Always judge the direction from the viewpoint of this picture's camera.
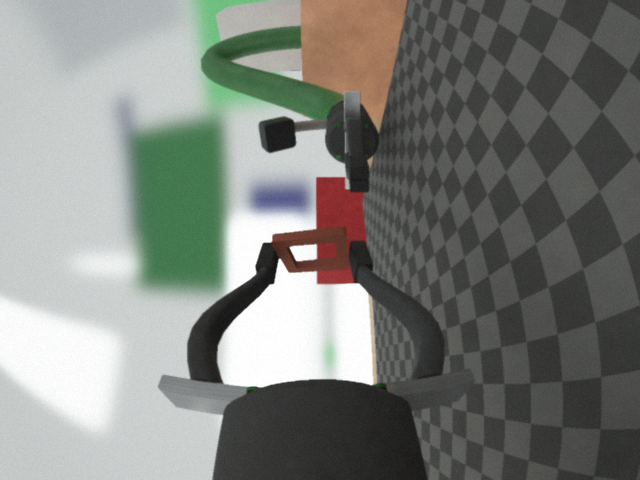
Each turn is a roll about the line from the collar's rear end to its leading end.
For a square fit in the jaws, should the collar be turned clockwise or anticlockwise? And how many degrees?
Clockwise, 9°
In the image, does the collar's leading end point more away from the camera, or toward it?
Away
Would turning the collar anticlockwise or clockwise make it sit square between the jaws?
Clockwise
